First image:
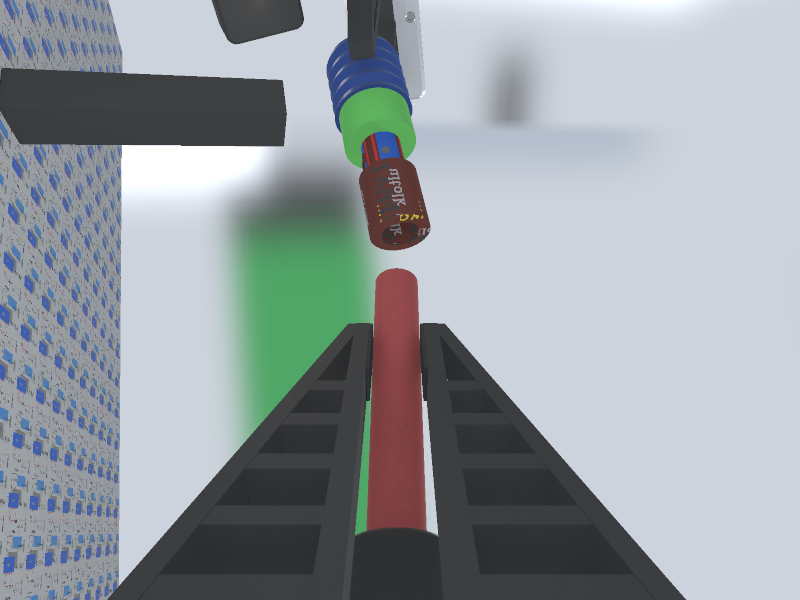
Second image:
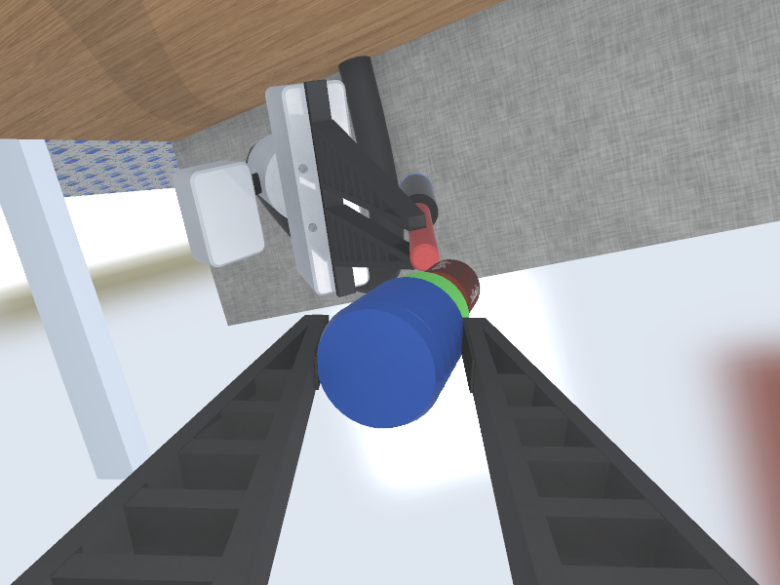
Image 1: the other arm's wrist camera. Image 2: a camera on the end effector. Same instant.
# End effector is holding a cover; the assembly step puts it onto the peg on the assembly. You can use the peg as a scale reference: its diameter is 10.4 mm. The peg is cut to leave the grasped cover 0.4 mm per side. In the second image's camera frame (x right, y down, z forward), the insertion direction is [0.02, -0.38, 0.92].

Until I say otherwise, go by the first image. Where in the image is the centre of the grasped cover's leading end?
[400, 233]
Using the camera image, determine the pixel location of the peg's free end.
[396, 280]
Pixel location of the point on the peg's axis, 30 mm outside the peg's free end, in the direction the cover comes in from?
[396, 206]
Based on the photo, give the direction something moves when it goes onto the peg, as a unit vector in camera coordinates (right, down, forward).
[0.00, 0.73, -0.69]
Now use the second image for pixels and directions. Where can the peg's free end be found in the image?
[424, 258]
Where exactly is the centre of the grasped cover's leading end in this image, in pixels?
[451, 287]
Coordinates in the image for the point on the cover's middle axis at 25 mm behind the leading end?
[432, 307]
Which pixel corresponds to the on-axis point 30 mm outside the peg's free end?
[429, 291]
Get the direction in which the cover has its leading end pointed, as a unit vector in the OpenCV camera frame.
[0.31, -0.22, 0.92]
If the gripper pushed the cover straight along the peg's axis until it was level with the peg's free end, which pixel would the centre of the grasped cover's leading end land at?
[444, 259]
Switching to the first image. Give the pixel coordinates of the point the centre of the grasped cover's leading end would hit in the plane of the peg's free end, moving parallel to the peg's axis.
[401, 299]
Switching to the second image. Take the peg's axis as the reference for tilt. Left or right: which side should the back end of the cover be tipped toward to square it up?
Right
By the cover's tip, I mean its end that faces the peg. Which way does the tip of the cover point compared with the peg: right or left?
Right
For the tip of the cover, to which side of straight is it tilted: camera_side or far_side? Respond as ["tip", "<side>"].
["tip", "far_side"]
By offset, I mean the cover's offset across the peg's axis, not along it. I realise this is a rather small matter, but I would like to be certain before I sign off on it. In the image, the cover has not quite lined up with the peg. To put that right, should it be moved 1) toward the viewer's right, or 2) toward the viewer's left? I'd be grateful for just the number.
2
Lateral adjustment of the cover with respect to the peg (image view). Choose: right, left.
Left
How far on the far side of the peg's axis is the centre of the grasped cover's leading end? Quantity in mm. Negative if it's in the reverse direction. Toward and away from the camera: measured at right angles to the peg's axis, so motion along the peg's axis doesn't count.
+1.8
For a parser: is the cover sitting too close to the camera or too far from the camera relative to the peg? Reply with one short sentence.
It is too far from the camera.
